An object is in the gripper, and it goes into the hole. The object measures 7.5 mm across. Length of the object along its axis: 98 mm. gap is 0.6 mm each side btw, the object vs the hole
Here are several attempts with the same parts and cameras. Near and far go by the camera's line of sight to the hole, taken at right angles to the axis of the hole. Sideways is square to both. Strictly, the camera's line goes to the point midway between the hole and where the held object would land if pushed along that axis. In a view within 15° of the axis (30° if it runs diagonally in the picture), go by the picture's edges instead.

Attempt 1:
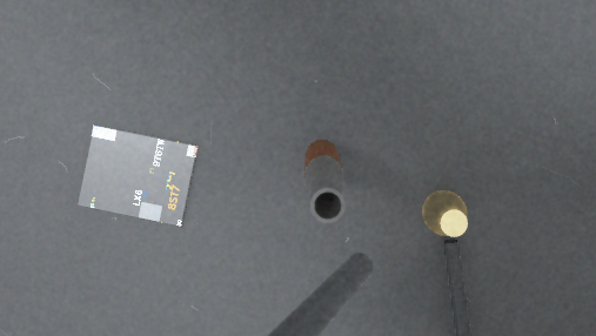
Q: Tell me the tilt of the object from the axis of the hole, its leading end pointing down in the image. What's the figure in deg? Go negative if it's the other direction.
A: -1

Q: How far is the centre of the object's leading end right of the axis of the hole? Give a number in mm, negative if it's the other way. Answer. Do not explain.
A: 8

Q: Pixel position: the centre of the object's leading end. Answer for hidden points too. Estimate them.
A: x=360, y=266

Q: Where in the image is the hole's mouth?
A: x=327, y=205

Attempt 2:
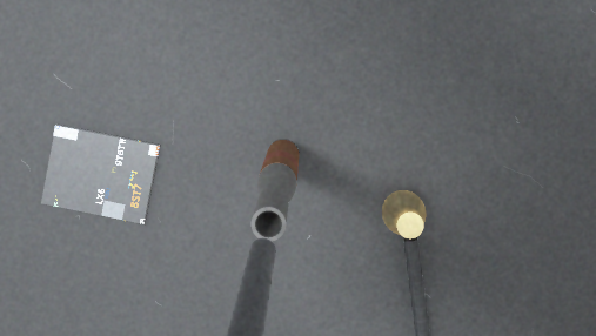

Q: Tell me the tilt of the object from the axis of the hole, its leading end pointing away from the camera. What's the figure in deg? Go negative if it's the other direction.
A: 0

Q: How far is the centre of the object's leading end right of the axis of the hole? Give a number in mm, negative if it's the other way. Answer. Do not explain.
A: 0

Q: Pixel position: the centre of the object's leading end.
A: x=262, y=251

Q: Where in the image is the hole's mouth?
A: x=268, y=224

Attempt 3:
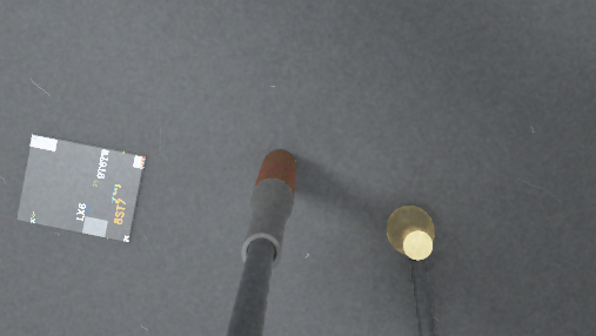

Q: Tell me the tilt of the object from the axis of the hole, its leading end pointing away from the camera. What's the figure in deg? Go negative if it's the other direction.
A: 0

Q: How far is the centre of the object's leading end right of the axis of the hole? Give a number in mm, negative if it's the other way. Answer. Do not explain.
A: 0

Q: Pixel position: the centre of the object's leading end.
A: x=261, y=251

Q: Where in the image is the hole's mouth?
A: x=261, y=253

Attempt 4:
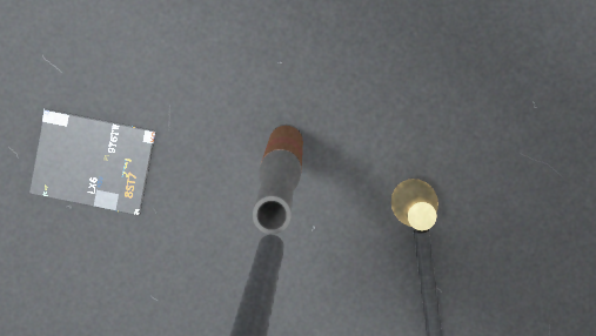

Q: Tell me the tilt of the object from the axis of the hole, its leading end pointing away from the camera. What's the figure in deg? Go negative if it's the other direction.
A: 0

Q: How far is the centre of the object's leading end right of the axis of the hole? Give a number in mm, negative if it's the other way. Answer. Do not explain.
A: 2

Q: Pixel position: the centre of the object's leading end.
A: x=271, y=247

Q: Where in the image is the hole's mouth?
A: x=271, y=215

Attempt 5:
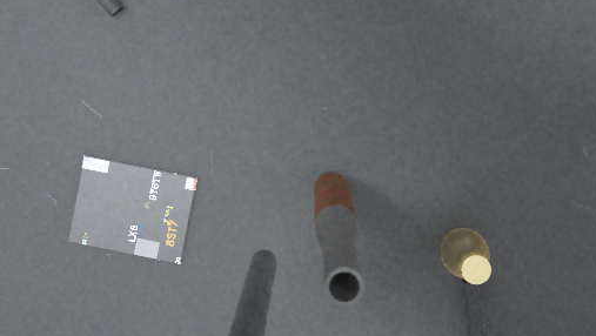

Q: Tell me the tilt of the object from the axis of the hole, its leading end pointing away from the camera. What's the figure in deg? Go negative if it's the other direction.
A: 3

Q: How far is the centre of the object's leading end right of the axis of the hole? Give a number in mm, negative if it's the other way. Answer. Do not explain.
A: -23

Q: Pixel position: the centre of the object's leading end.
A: x=263, y=262

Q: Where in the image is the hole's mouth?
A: x=344, y=286

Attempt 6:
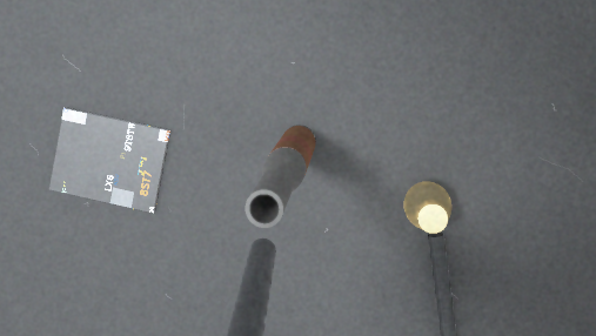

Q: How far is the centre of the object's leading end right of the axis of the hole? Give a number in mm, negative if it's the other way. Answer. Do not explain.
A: 5

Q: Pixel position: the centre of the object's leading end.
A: x=262, y=251

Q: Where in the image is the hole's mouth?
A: x=264, y=208

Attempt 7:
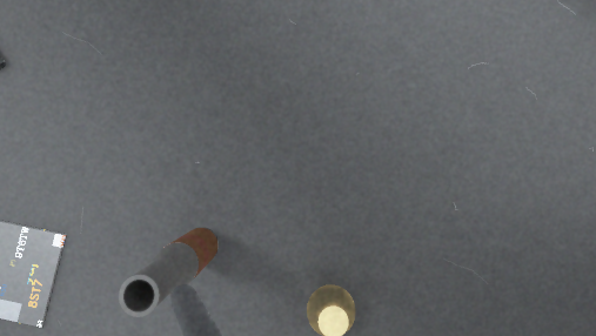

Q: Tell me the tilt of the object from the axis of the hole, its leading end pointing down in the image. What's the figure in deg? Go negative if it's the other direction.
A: -1

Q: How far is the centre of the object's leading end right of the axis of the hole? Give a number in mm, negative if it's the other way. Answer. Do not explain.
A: 13

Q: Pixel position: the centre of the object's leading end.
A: x=183, y=298

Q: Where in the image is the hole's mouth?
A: x=138, y=295

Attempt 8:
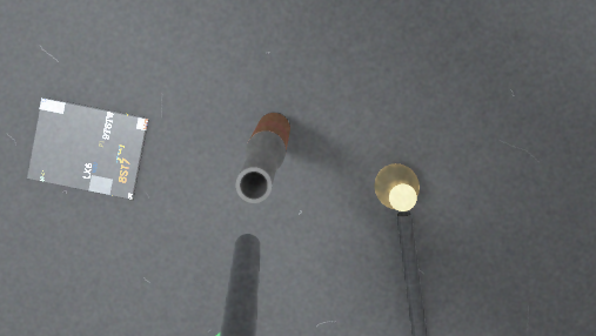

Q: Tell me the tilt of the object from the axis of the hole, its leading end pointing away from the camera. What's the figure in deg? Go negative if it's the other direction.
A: 0

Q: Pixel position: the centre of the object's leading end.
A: x=247, y=246

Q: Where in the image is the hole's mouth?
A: x=253, y=185
